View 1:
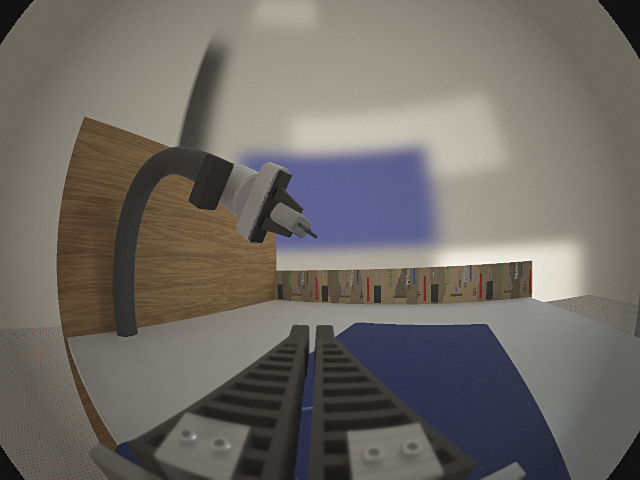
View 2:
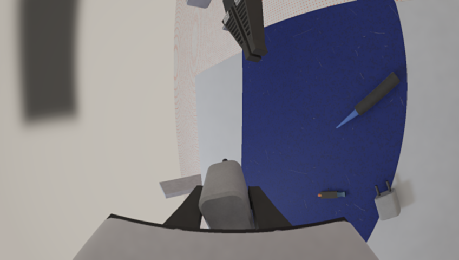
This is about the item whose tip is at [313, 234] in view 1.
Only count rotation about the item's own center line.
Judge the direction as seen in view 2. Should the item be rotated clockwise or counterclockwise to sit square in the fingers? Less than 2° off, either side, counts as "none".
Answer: Clockwise
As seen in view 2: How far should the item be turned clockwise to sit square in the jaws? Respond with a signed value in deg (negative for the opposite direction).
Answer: +16.4
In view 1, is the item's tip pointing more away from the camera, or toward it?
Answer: Toward
